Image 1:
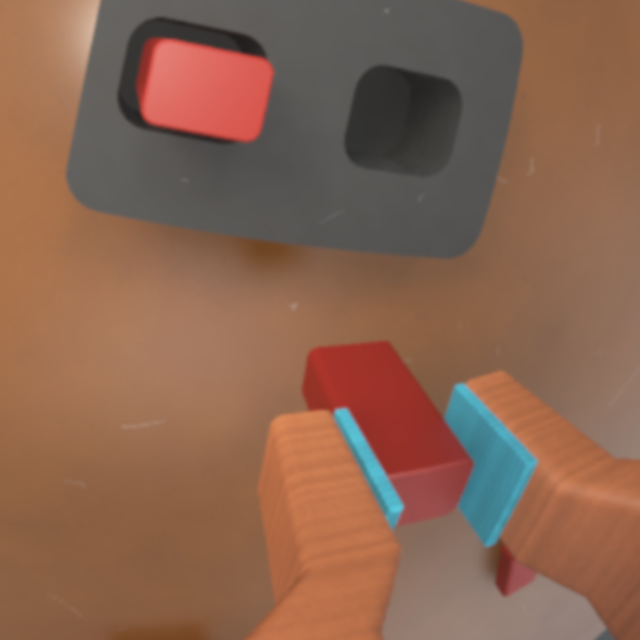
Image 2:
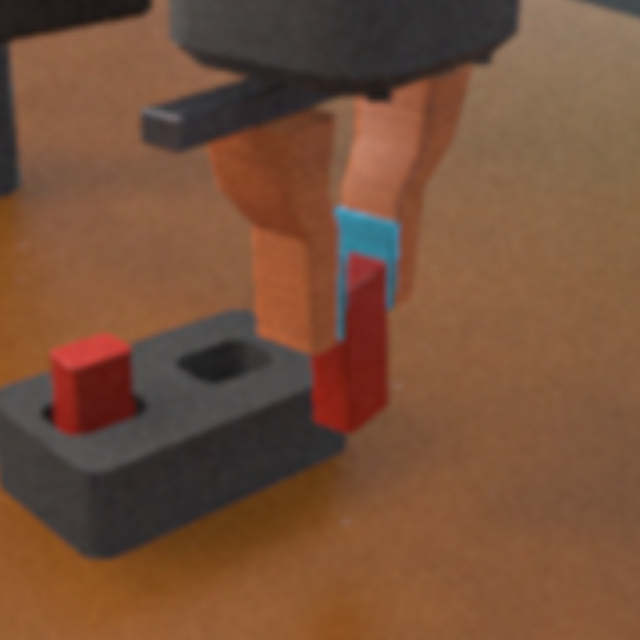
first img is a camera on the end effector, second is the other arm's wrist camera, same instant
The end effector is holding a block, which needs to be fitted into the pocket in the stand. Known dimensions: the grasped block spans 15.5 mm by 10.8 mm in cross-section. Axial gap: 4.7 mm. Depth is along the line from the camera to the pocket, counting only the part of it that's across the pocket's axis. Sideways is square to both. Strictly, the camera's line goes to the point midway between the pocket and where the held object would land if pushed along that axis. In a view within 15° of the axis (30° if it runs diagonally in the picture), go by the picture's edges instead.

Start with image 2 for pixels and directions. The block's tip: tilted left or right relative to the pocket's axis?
Right
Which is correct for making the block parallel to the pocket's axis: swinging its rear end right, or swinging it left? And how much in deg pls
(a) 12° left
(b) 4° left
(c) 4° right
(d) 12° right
c
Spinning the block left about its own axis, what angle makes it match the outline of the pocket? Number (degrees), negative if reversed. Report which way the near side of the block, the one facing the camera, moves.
11
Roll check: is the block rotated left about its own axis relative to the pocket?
No
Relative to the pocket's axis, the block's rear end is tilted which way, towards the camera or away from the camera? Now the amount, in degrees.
3° towards
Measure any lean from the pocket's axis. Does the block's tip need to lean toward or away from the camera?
It needs to lean toward the camera.
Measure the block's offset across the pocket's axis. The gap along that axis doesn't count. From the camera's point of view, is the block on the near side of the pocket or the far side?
The near side.
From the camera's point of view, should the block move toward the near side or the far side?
Toward the far side.
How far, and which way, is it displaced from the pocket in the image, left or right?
29.0 mm right
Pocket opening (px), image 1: [406, 122]
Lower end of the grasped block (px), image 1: [346, 368]
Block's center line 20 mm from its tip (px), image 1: [381, 437]
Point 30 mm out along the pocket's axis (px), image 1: [520, 159]
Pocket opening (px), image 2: [225, 360]
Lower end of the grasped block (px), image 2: [352, 412]
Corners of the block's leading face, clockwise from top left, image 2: [311, 421], [353, 389], [393, 403], [352, 436]
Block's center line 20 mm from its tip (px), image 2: [349, 330]
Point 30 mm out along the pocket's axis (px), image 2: [224, 244]
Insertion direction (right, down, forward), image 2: [-0.03, 0.89, 0.46]
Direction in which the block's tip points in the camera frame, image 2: [0.05, 0.86, 0.50]
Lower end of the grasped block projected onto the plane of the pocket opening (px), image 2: [351, 430]
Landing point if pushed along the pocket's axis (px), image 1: [337, 355]
